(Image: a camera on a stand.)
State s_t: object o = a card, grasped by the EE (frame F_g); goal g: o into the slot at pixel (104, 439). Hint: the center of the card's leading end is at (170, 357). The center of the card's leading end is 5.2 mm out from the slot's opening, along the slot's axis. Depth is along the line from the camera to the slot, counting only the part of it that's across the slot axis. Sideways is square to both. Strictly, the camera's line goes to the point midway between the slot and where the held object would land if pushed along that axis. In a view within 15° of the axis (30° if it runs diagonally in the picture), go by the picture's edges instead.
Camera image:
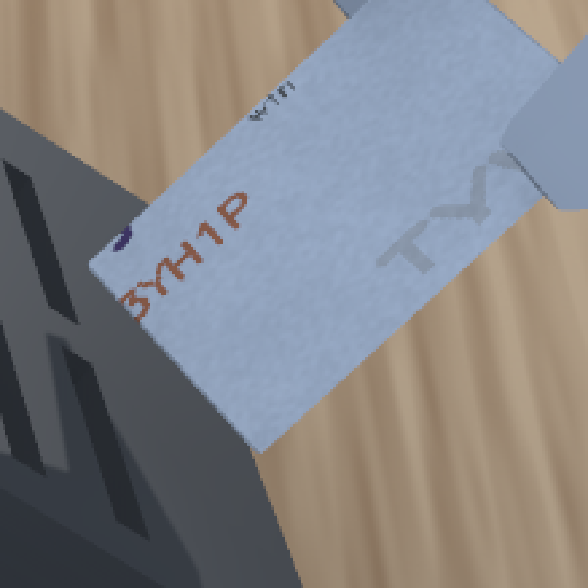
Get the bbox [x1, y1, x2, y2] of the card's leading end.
[85, 265, 259, 455]
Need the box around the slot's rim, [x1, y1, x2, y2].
[60, 344, 150, 542]
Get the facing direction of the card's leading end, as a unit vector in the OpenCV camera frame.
[-0.71, 0.67, 0.21]
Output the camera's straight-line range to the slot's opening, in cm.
28.6 cm
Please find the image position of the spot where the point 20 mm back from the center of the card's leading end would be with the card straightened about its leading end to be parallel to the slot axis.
(359, 137)
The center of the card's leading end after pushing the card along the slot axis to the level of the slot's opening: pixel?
(122, 413)
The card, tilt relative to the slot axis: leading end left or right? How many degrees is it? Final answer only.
7° left
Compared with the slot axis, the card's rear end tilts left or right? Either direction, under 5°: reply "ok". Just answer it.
right
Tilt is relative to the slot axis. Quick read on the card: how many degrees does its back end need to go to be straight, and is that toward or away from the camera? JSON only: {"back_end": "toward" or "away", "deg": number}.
{"back_end": "toward", "deg": 15}
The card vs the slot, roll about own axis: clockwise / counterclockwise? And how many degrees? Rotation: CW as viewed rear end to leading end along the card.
16° counterclockwise
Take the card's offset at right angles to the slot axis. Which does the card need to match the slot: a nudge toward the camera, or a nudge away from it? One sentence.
It needs a nudge toward the camera.
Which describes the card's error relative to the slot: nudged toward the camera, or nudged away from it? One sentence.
It's nudged away from the camera.
